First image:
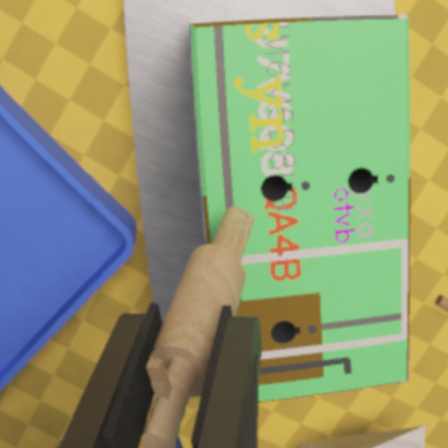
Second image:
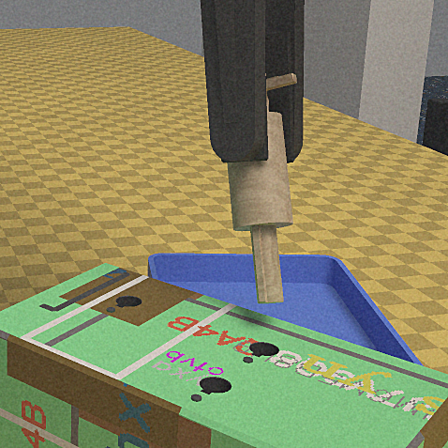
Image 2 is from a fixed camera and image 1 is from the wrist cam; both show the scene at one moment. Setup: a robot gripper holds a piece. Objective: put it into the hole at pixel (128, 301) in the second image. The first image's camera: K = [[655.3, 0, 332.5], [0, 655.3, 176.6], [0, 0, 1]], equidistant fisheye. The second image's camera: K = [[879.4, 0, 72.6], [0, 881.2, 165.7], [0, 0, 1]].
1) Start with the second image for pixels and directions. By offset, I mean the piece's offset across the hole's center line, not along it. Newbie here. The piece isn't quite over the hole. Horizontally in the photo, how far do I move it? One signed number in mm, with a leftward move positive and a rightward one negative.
+31 mm
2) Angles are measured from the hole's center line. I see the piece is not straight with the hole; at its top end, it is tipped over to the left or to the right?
It is tipped to the left.
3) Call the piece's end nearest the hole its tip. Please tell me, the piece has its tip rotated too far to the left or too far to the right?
Too far to the right.
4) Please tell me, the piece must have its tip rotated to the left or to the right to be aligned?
To the left.
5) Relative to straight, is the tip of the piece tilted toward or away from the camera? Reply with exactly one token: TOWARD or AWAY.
TOWARD
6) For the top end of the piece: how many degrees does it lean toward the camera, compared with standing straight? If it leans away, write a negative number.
-28°
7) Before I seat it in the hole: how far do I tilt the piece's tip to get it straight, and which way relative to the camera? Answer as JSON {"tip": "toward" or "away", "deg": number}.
{"tip": "away", "deg": 28}
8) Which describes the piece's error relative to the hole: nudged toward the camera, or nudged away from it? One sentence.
It's nudged toward the camera.
